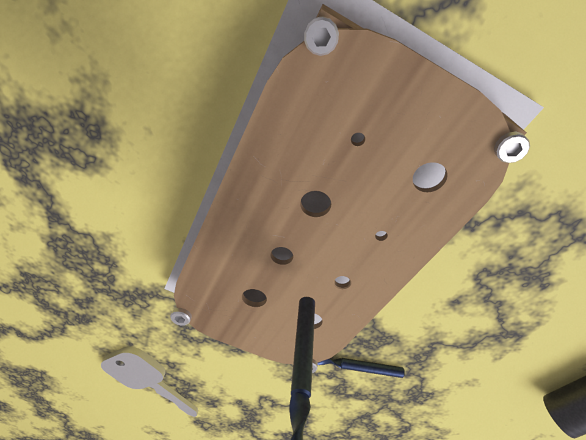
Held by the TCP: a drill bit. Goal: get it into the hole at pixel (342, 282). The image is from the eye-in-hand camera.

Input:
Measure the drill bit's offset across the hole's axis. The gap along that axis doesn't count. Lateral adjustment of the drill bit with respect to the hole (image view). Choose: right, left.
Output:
Right
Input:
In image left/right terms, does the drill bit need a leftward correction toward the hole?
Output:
No
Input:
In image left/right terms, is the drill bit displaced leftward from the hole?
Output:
Yes
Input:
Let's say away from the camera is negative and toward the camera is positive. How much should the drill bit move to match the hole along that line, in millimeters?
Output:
-2 mm
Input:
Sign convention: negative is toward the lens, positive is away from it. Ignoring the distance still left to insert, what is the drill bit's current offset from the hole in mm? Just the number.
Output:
-2
